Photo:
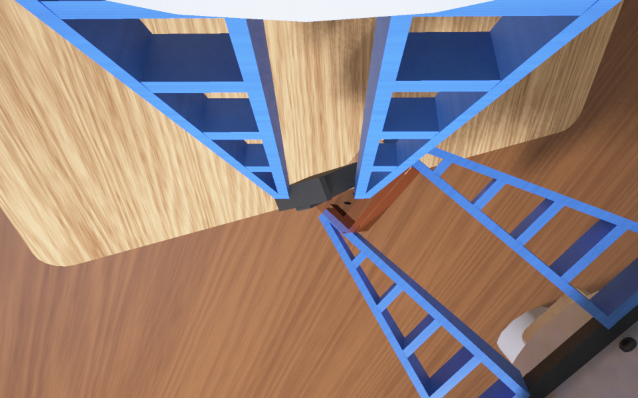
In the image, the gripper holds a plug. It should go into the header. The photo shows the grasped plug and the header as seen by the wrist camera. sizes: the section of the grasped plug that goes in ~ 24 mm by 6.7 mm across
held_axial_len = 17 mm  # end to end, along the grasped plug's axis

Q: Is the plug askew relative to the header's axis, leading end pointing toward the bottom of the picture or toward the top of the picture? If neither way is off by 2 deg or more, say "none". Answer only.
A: Up

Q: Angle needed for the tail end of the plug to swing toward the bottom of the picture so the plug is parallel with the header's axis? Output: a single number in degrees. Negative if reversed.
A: -27

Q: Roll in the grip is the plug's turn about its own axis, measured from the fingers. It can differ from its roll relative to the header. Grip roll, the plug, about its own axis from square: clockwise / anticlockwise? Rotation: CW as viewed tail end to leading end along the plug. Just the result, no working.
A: Anticlockwise

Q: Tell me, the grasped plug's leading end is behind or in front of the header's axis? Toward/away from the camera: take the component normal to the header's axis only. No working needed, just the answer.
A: Behind

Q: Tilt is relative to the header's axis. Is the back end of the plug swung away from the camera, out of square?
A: Yes

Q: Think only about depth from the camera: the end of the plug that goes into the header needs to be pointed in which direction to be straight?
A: Away from the camera

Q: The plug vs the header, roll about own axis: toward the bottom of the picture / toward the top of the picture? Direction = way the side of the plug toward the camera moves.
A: Down

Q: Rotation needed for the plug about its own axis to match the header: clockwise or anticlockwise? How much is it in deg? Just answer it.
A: Anticlockwise, 36 deg

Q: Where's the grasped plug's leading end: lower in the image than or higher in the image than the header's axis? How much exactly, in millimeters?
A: 0 mm

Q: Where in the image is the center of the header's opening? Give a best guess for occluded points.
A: x=358, y=184

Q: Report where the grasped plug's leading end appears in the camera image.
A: x=336, y=178

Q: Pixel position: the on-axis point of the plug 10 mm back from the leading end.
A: x=314, y=188

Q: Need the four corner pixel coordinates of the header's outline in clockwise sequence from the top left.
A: x=373, y=151, x=388, y=164, x=343, y=217, x=329, y=204

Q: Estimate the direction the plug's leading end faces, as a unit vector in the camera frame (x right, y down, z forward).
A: [0.71, -0.34, 0.62]

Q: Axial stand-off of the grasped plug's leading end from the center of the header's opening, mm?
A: 10 mm

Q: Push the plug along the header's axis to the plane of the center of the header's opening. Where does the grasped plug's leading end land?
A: x=346, y=181
